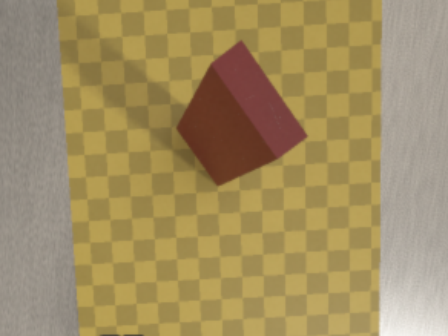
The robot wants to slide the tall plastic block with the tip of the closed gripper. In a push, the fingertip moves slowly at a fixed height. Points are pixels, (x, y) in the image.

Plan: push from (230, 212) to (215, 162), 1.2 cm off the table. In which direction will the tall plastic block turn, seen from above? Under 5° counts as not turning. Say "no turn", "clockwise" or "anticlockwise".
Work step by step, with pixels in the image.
In the image, it goes mostly up.
The center of mass is at (226, 131). Projected to the push's height, it's at (210, 147).
The push's line passes through the center of mass.
Pushing up, through the center of mass, slides it with almost no turn.
Answer: no turn
